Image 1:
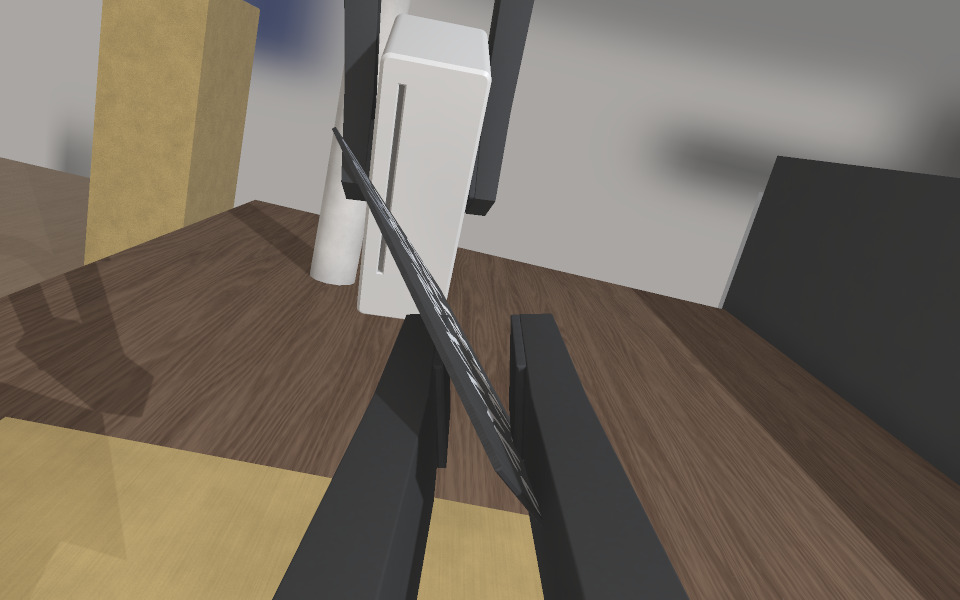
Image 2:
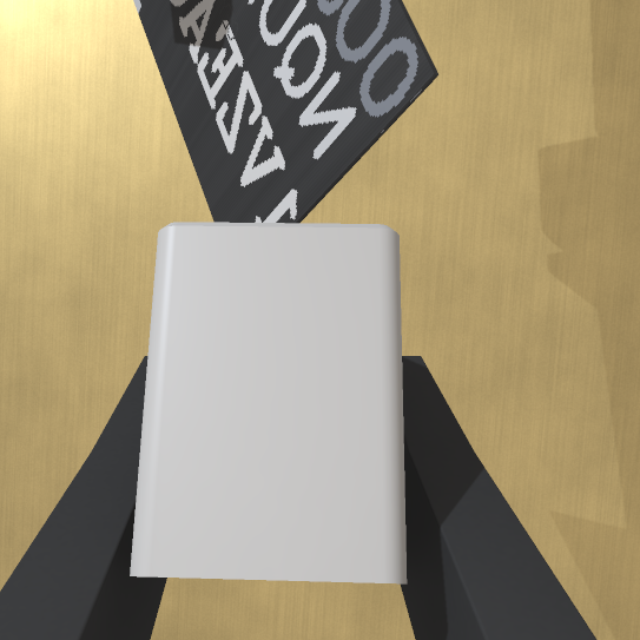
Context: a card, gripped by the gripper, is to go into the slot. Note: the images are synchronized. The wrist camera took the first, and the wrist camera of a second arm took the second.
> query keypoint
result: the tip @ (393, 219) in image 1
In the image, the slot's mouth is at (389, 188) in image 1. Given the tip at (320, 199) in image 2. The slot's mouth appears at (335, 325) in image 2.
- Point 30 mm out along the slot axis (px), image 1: (376, 252)
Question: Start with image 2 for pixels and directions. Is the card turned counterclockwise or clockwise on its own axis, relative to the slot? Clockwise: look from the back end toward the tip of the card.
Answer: Counterclockwise
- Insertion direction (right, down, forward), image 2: [-0.03, 0.96, -0.29]
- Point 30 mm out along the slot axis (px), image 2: (336, 148)
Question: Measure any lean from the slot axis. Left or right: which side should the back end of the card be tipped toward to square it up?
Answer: Right
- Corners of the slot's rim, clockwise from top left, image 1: (398, 89), (404, 90), (382, 270), (377, 269)
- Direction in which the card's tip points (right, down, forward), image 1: [-0.37, -0.62, 0.69]
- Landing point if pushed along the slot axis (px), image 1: (400, 181)
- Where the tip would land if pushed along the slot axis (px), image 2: (319, 319)
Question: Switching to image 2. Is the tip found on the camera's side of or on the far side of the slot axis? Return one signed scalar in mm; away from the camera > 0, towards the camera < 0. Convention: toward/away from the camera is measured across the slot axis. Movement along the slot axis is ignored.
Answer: -2.7
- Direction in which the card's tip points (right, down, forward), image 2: [0.34, 0.90, -0.28]
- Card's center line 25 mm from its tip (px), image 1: (426, 283)
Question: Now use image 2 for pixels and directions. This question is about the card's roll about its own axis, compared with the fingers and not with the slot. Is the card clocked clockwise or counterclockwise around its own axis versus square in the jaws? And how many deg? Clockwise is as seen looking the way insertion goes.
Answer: 22° counterclockwise
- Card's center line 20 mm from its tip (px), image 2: (277, 95)
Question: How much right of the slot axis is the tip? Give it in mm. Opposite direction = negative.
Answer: -2.4
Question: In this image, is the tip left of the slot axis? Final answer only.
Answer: Yes
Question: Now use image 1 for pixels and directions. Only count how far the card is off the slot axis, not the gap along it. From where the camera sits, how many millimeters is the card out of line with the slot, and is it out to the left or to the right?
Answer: 2.3 mm, to the right
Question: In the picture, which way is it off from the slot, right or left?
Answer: right
